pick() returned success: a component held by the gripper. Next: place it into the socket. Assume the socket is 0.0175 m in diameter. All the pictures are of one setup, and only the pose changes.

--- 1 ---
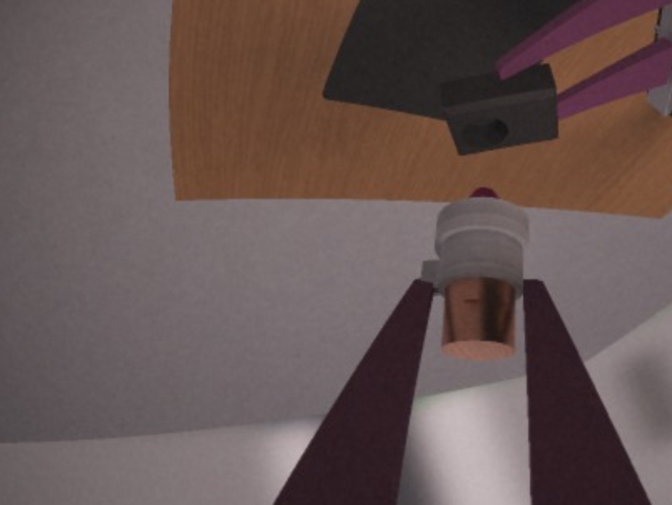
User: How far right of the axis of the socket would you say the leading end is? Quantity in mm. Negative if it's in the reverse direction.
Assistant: -3.1
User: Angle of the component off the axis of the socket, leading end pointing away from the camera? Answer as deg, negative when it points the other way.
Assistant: 3.9
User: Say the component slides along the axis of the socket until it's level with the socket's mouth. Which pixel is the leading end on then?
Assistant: (476, 134)
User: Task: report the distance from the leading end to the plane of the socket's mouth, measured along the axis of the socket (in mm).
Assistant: 27.2

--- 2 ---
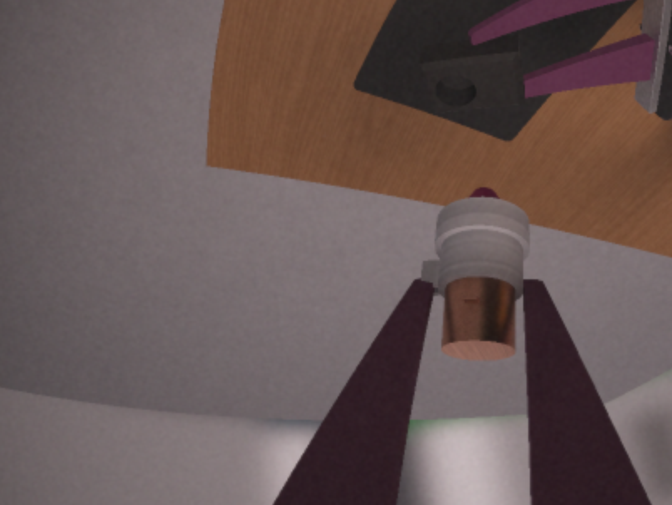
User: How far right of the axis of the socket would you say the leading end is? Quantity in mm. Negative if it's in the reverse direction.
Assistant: 14.4
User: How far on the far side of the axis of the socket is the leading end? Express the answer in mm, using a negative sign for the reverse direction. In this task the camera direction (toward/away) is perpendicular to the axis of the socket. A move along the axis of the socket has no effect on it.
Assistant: -2.4
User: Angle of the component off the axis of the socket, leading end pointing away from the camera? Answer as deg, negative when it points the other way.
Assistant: -1.3
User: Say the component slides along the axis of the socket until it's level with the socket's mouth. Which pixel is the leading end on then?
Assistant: (490, 89)
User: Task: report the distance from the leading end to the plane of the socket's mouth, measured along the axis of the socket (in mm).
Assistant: 56.4

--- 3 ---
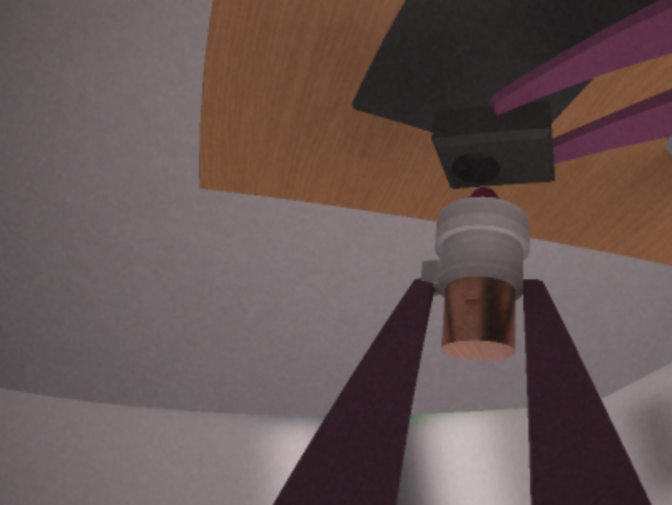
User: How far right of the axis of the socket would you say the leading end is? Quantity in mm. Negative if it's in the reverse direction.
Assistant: 3.5
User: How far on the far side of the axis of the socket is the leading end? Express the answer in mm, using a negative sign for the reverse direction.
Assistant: -1.4
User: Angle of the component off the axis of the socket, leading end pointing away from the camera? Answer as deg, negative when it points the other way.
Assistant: 0.0
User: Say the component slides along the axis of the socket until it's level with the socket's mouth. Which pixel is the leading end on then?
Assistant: (485, 166)
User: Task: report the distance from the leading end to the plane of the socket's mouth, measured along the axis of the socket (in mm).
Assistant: 12.2

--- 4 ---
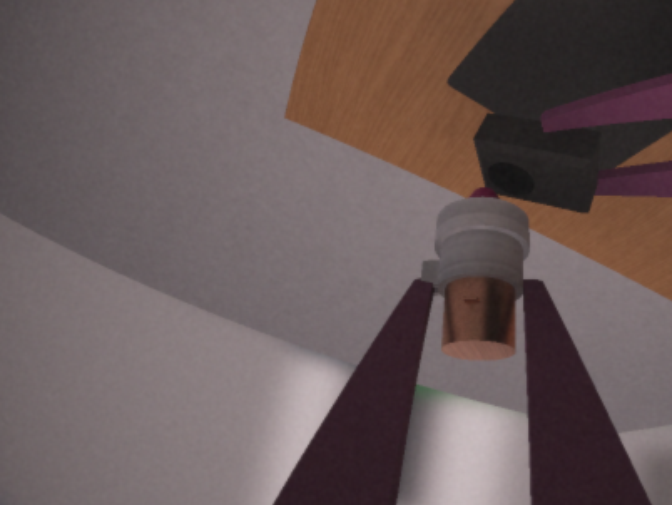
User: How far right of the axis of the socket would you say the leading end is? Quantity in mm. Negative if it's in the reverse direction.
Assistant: -6.3
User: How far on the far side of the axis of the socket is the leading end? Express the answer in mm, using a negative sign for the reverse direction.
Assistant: -0.2
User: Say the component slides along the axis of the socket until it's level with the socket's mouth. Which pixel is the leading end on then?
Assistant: (494, 171)
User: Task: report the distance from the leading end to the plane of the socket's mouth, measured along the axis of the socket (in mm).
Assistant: 10.4

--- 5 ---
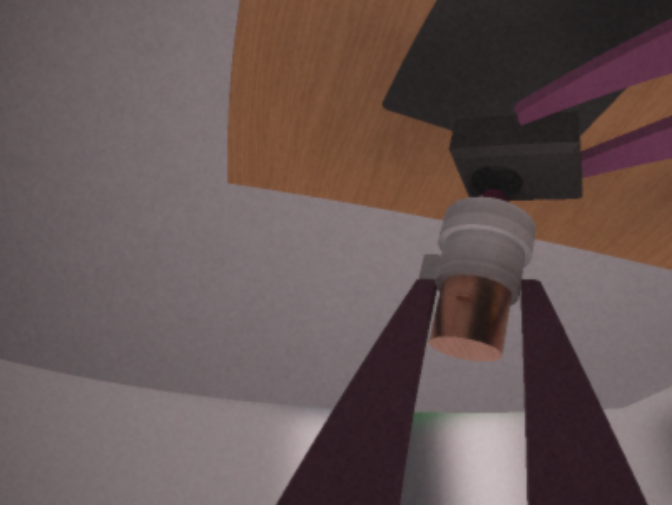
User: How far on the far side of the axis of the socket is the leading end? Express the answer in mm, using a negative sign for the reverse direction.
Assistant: 5.6
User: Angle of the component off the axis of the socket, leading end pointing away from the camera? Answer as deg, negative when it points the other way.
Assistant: 0.9
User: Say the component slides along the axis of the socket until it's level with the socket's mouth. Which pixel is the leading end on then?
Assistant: (496, 192)
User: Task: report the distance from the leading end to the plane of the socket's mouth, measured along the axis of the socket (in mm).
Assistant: 1.7

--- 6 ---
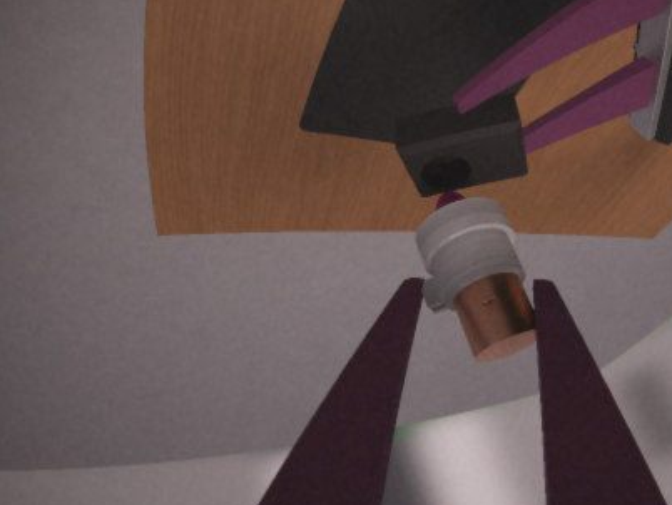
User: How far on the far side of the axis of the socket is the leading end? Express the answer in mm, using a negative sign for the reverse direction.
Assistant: 3.6
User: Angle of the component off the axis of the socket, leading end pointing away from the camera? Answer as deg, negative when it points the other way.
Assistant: -0.4
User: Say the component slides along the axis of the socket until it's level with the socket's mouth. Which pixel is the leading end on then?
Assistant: (446, 179)
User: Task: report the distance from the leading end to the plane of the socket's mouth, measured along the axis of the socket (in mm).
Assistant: 8.4

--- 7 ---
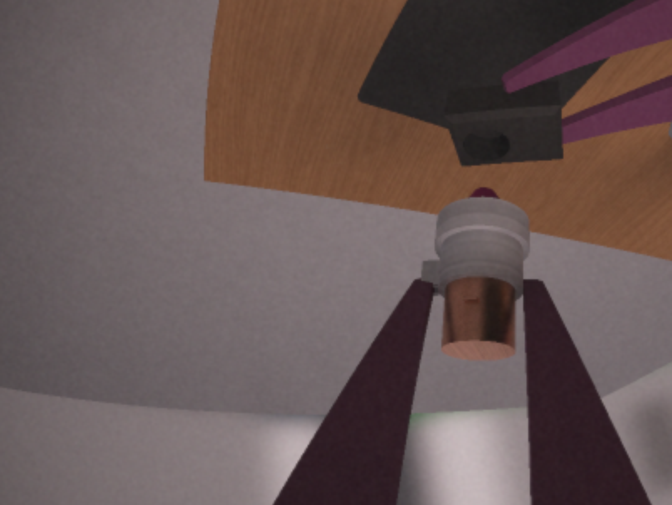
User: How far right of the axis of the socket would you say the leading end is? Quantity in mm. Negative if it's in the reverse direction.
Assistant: 0.0
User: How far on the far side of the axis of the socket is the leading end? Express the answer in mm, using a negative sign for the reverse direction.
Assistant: 0.0
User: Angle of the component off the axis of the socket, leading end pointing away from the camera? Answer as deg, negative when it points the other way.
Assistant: 0.0
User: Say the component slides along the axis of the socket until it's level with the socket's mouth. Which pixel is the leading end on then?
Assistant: (486, 145)
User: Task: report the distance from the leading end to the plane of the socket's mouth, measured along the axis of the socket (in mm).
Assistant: 22.6

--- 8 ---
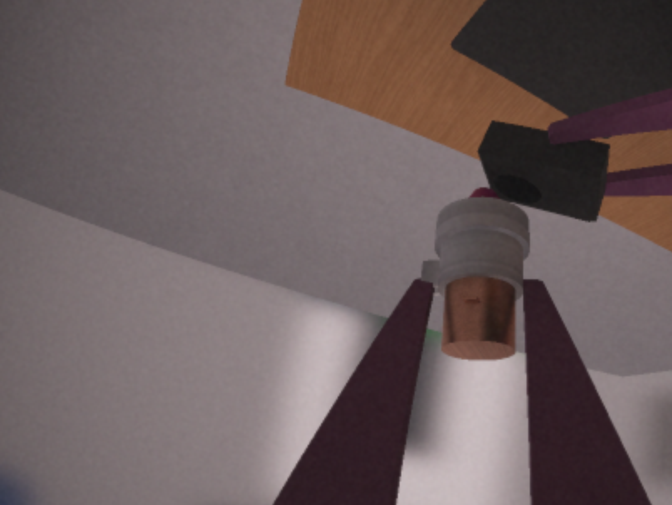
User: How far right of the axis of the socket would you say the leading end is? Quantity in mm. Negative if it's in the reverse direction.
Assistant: -9.9
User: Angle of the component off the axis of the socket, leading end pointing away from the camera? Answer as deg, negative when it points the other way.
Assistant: 12.0
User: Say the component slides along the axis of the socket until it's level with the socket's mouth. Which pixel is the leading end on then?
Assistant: (490, 179)
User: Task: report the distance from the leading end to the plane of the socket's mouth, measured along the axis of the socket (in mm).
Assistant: 6.1
